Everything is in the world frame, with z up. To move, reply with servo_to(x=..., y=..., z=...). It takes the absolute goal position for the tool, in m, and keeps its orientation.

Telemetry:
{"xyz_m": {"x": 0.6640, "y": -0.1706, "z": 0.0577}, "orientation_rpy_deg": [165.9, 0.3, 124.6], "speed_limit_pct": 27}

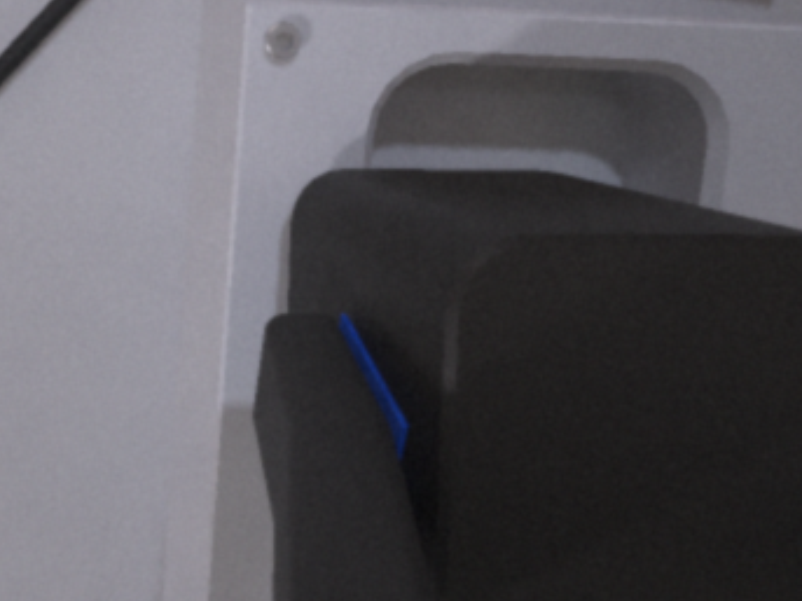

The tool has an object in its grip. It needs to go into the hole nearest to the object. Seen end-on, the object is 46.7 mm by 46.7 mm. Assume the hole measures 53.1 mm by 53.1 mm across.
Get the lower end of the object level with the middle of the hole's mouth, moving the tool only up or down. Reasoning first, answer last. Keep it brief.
Now at {"x": 0.6640, "y": -0.1706, "z": 0.0577}
Move by {"x": 0.0000, "y": 0.0000, "z": -0.0051}
x: 0.6640 + 0.0000 = 0.6640
y: -0.1706 + 0.0000 = -0.1706
z: 0.0577 - 0.0051 = 0.0526
Final answer: servo_to(x=0.6640, y=-0.1706, z=0.0526)
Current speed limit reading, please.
27%
